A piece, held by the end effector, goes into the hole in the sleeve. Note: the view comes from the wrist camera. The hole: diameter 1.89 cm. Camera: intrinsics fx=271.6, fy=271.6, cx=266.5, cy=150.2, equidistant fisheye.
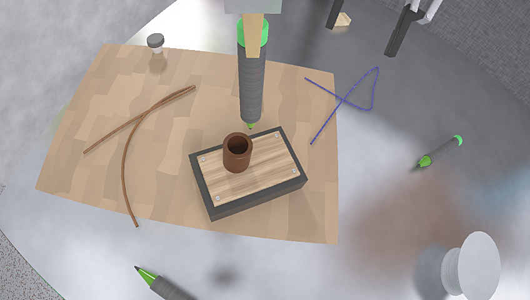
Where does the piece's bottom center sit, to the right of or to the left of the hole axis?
right
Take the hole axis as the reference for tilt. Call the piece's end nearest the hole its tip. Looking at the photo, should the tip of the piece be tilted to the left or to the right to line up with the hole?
To the left.
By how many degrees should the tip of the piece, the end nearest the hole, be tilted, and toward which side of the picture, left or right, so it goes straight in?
5° to the left
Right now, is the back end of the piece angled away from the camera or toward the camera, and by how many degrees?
Toward the camera, 4 degrees
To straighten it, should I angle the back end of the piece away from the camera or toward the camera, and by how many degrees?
Away from the camera, 4 degrees
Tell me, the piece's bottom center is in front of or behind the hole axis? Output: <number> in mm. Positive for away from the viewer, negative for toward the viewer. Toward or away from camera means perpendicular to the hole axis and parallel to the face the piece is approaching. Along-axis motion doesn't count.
18.4
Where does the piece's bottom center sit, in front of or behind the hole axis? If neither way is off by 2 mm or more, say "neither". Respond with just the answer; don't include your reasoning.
behind
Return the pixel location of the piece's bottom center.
(250, 128)
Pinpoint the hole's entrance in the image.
(237, 144)
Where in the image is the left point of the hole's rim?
(227, 143)
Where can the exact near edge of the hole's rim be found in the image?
(236, 154)
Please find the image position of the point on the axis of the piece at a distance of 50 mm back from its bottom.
(250, 98)
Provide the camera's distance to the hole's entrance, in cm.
24.2 cm
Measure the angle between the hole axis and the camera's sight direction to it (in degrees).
28°
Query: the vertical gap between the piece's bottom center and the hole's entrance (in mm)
0.2 mm
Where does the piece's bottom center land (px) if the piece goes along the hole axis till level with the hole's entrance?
(250, 129)
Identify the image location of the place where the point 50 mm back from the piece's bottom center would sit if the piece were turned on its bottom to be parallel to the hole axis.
(256, 95)
